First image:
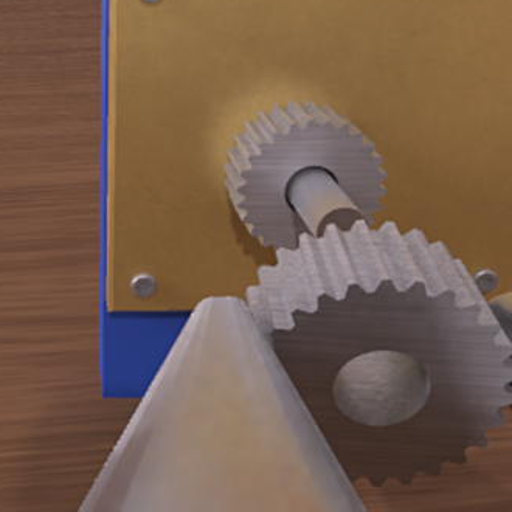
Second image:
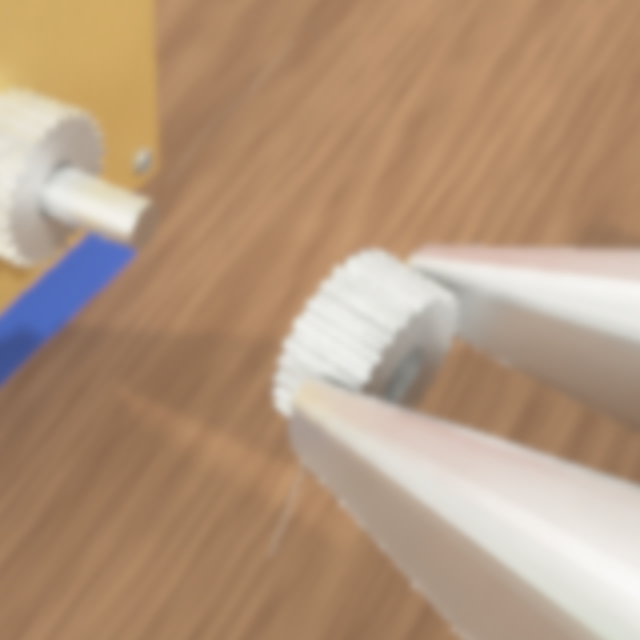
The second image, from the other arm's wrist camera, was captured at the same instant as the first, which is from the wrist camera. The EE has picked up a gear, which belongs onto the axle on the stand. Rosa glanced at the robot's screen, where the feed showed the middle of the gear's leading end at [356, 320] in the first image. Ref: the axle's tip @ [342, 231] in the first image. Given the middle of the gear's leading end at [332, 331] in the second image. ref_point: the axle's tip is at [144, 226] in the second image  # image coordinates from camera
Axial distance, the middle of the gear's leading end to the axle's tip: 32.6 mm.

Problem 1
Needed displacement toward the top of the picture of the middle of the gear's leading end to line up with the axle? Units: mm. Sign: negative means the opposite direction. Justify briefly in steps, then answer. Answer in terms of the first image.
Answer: Leading end at [356, 320], axle at [342, 231]
Gap along the axis ≈ 32.6 mm
Pushed straight on, it lands at [272, 191]
Its miss has a component of 39.3 px toward the top of the picture
Scale that way ≈ 7.27 px/mm
Offset = 39.3 / 7.27 = 5.4 mm
=> -5.4

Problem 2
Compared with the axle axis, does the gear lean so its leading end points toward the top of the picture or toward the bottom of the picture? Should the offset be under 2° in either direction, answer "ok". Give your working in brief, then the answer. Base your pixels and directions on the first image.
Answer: Leading end at [356, 320]
10 mm back along its center line: [381, 389]
If it were straight, that would be at [396, 381]
The difference has a component of 8.8 px toward the bottom of the picture
At about 10.45 px/mm, that's 8.8 / 10.45 = 0.8 mm
Its rear end leans asin(0.8 / 10) = 5° that way, so its leading end points toward the top of the picture
=> up

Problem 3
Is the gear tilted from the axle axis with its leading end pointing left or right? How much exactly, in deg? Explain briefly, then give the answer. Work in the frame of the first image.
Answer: Leading end at [356, 320]
10 mm back along its center line: [381, 389]
If it were straight, that would be at [396, 381]
The difference has a component of 13.4 px left
At about 12.08 px/mm, that's 13.4 / 12.08 = 1.1 mm
Its rear end leans asin(1.1 / 10) = 6° that way, so its leading end points right
=> right, 6°

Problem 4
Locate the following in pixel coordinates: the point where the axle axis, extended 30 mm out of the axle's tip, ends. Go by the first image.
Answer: [438, 356]

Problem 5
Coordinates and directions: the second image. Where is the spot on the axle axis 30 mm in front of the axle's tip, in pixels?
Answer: [351, 313]

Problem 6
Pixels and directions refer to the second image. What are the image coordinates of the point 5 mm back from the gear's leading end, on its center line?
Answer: [367, 353]

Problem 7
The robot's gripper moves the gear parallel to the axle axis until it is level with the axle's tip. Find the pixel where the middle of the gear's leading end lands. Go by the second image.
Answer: [98, 232]

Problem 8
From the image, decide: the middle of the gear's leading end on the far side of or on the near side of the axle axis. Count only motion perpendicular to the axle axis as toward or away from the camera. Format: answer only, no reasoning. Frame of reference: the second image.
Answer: near side
